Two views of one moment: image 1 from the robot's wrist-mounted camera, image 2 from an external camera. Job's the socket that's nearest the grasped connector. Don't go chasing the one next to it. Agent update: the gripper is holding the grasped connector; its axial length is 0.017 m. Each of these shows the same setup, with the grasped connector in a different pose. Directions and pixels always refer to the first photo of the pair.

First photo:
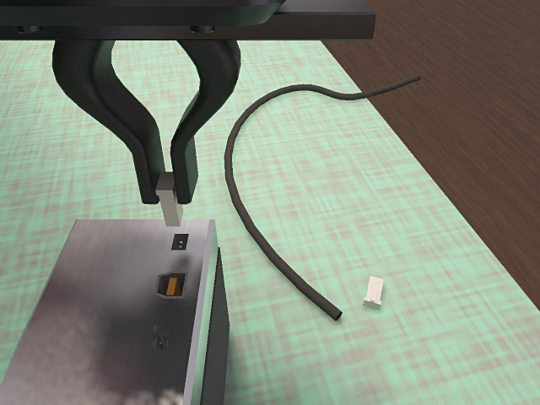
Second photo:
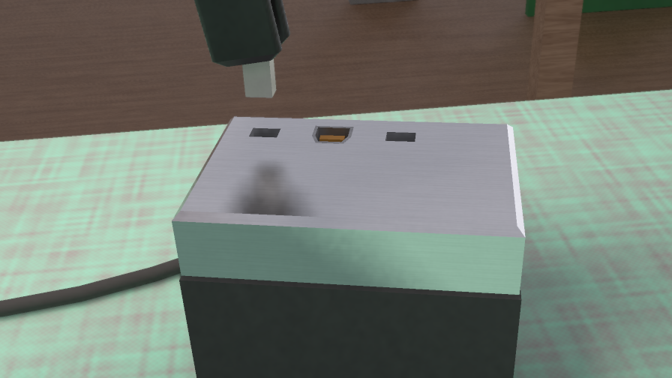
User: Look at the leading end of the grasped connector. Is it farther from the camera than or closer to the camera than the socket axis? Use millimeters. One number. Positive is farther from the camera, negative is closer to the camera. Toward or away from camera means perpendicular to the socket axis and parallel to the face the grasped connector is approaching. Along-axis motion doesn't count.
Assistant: 0
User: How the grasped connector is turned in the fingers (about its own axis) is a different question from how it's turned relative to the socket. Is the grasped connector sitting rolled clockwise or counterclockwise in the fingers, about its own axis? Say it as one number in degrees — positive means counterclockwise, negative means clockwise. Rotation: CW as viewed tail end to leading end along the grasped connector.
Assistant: 0
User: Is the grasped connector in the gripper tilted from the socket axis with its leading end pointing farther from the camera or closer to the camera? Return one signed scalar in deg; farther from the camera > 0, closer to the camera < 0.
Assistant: 0
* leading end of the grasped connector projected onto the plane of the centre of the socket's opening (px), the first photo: [180, 241]

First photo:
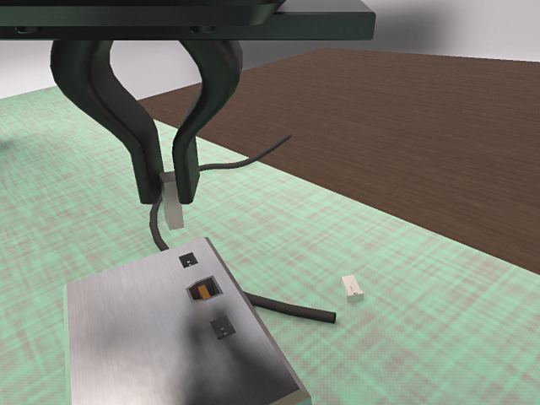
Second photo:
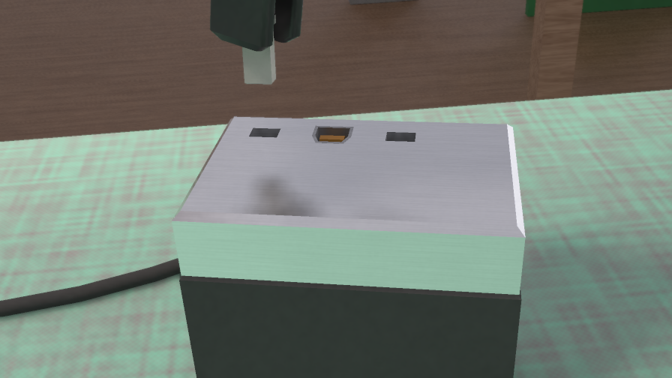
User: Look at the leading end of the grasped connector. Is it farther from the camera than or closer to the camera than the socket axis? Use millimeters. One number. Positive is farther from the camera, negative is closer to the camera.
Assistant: -1
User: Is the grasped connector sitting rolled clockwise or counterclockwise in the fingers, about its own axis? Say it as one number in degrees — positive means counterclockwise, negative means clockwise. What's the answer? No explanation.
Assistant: 24
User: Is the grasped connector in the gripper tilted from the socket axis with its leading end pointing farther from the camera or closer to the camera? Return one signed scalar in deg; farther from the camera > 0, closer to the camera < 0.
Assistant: -1
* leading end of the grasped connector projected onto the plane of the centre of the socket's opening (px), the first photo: [184, 262]
